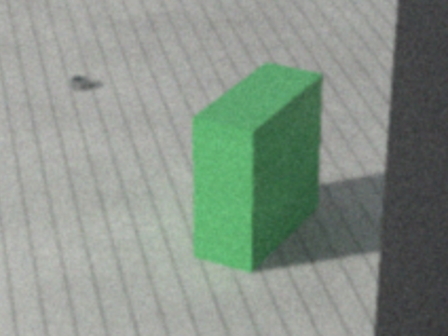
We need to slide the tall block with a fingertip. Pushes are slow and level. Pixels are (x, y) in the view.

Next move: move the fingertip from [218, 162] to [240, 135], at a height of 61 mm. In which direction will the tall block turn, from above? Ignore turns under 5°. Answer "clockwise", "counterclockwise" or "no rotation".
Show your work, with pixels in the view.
In the view, it goes mostly up.
The center of mass is at [259, 164]. Projected to the push's height, it's at [259, 111].
The push's line passes through the center of mass.
Pushing up, through the center of mass, slides it with almost no turn.
Answer: no rotation
